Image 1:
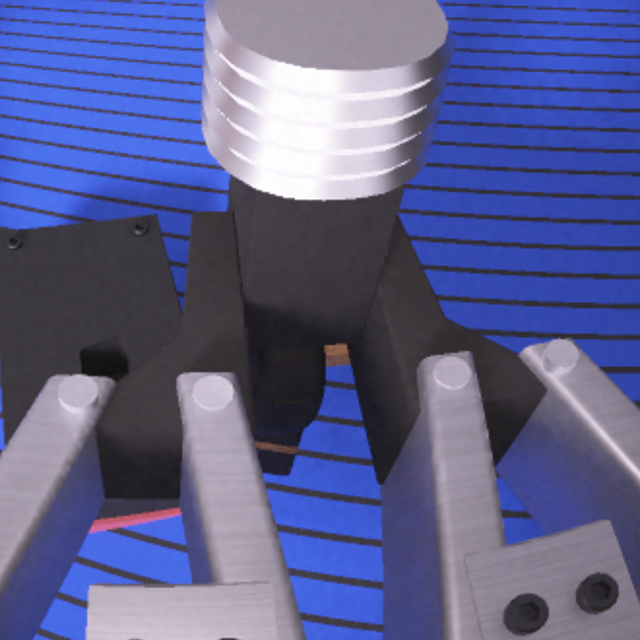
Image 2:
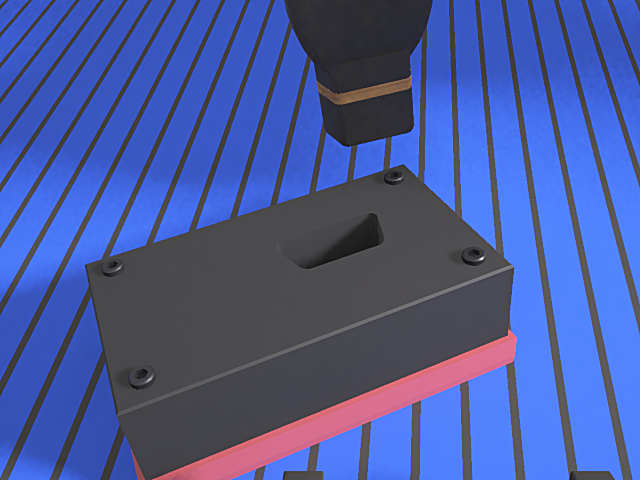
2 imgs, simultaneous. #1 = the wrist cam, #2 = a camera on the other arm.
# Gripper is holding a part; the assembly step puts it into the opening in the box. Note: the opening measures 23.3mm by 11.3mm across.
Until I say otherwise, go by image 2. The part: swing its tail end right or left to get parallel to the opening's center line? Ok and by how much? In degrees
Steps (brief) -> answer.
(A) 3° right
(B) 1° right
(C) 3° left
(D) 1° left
Tip at (373,130)
20 mm back along its center line: (364,51)
If it were straight, that would be at (368,50)
The difference has a component of 4.1 px left
At about 4.51 px/mm, that's 4.1 / 4.51 = 0.9 mm
Its tail end leans asin(0.9 / 20) = 3° that way, so its tip points right
Answer: A

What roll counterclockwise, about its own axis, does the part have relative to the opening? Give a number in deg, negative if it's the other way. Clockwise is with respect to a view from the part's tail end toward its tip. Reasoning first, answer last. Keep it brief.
Across its tip, its midline runs from (331,140) to (415,120)
Matched to the opening, that would run from (334,143) to (411,117)
So it's rolled about 11° clockwise
Answer: -11

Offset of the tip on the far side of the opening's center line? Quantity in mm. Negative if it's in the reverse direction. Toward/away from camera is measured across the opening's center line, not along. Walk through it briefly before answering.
Image 2: tip at (373,130), opening at (334,241)
Image 1: tip at (259,432), opening at (108,378)
Let g be the gap along the axis, d the offset away from image 2's camera, and s the offset to the right in image 2
s ≈ 10.6 mm
In image 2 it looks 25.6 mm out along the axis: 0.79 g + 0.61 d - 0.03 s = 25.6
In image 1 it looks 28.8 mm across the axis (right is positive): 0.95 d - 0.32 s = 28.8
Solving: g = 6.6 mm, d = 33.9 mm
Answer: 33.9

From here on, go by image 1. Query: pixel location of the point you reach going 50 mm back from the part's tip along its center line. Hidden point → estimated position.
(289,279)

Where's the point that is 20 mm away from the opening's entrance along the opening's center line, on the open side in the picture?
(104,330)

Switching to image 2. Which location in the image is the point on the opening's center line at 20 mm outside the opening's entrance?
(325,158)

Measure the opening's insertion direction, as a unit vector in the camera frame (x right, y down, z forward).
[0.10, 0.79, 0.60]

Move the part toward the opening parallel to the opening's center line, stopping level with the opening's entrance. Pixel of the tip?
(375,153)

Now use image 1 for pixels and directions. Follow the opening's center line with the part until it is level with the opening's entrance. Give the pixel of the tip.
(256,445)

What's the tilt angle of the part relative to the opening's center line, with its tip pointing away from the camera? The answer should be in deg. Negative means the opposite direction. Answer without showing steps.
-3

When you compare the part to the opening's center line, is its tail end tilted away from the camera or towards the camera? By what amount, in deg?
away, 3°

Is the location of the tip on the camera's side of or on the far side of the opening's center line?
camera's side

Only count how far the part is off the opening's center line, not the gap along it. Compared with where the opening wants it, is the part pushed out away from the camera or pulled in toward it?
Pulled in
